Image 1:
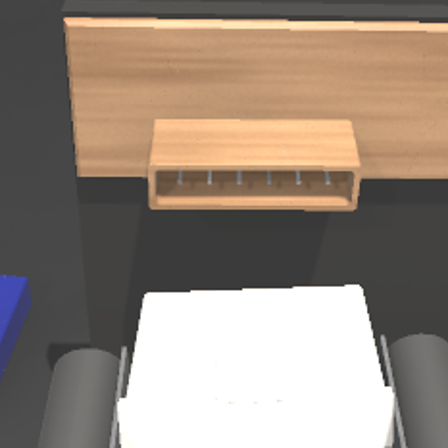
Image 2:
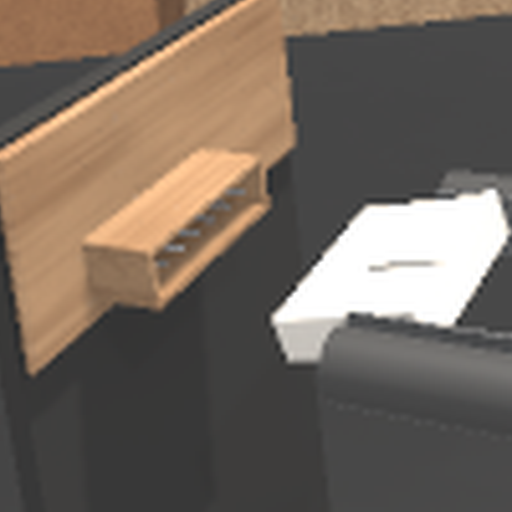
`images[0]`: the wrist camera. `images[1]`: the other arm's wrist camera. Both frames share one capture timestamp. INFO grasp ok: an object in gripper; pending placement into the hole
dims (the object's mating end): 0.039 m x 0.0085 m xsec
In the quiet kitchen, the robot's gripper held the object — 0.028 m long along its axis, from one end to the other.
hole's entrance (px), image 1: [254, 188]
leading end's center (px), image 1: [253, 308]
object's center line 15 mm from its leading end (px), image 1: [255, 367]
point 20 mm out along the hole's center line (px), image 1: [257, 265]
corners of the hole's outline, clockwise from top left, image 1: [154, 169], [355, 170], [350, 205], [155, 205]
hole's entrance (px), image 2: [213, 228]
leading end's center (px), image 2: [328, 280]
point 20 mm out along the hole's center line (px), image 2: [308, 240]
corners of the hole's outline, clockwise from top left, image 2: [153, 254], [260, 162], [265, 205], [160, 302]
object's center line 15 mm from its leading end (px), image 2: [400, 274]
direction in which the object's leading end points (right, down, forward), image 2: [-0.83, 0.20, 0.52]
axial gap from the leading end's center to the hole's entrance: 23.6 mm
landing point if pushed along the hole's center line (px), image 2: [216, 263]
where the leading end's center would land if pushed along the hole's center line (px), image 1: [250, 214]
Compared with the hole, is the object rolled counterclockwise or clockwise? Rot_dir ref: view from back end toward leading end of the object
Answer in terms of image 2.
counterclockwise
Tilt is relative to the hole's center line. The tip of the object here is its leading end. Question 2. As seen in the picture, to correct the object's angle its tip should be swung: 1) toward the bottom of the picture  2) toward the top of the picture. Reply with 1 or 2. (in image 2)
2
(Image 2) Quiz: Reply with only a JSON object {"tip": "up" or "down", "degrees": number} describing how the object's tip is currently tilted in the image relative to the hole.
{"tip": "down", "degrees": 11}
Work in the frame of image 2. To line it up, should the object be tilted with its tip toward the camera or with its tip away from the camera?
Tilt it 8° with its tip toward the camera.
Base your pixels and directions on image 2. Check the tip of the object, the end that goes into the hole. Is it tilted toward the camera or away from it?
Away from it
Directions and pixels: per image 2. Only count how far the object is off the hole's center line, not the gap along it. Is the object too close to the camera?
No.
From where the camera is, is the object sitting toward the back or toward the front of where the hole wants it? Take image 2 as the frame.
back
